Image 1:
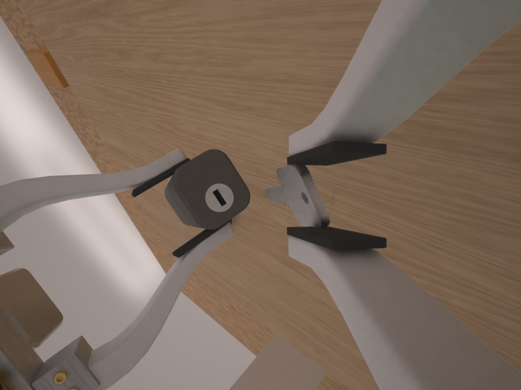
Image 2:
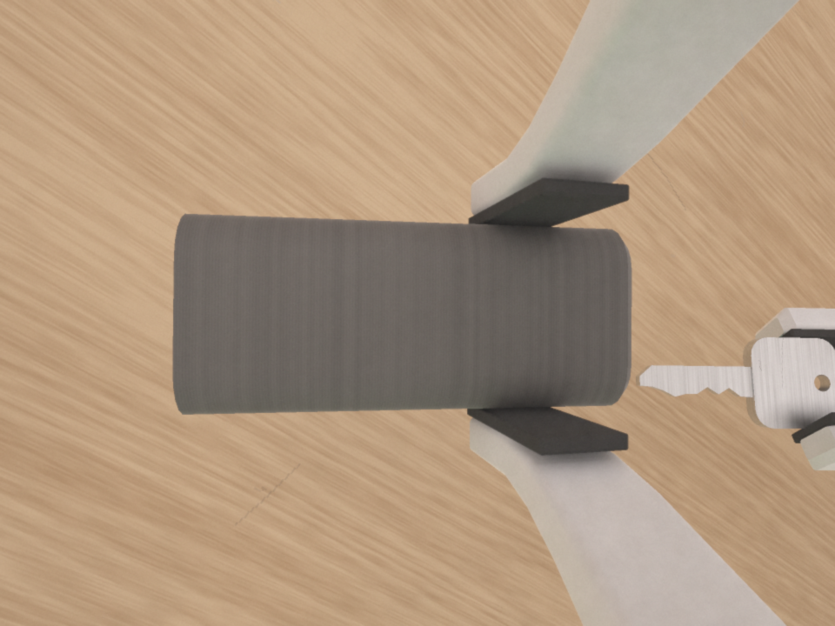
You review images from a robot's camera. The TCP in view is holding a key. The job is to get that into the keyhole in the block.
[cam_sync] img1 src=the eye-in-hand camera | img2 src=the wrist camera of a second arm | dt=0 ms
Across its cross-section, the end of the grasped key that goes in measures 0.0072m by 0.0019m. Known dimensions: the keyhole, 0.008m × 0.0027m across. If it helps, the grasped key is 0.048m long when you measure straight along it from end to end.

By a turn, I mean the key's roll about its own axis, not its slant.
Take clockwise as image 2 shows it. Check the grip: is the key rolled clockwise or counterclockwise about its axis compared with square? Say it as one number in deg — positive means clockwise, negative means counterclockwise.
26
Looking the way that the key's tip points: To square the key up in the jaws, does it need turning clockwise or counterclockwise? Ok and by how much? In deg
clockwise, 26°
